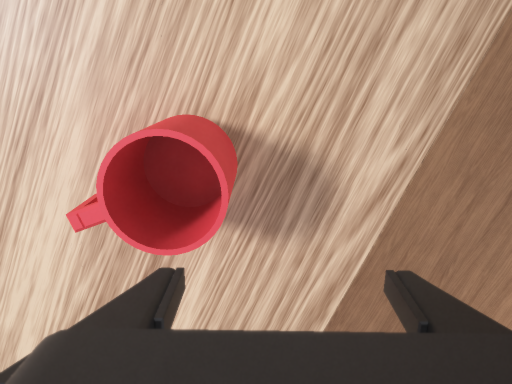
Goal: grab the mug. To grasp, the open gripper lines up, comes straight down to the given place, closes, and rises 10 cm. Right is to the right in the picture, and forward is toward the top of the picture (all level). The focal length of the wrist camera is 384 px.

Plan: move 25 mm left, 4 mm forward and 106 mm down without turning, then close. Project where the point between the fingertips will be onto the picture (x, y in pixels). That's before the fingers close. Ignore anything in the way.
[230, 179]

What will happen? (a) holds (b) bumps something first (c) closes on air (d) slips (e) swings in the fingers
a

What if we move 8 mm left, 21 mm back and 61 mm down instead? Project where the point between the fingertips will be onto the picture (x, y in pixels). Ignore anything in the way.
[259, 254]

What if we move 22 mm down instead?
[281, 249]

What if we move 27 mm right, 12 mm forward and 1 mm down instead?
[374, 243]
